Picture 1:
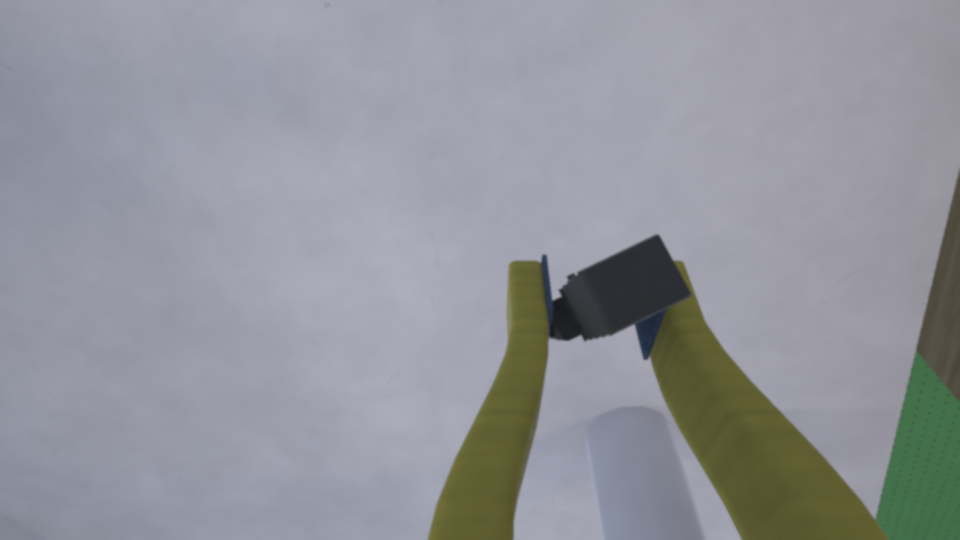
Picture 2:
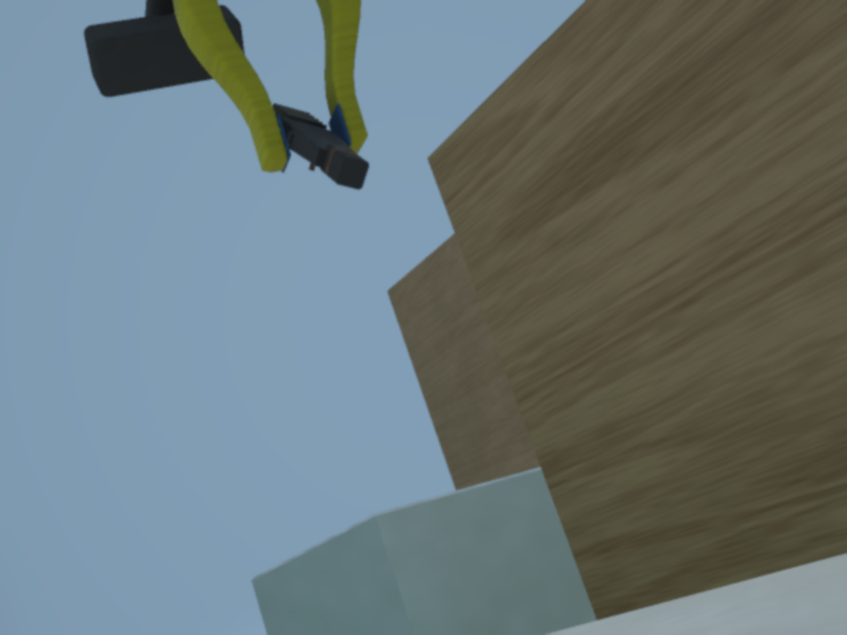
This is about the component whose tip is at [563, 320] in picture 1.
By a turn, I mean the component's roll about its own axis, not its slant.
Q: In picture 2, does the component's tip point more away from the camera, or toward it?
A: Toward
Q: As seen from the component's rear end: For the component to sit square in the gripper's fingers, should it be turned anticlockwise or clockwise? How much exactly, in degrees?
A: Clockwise, 26 deg
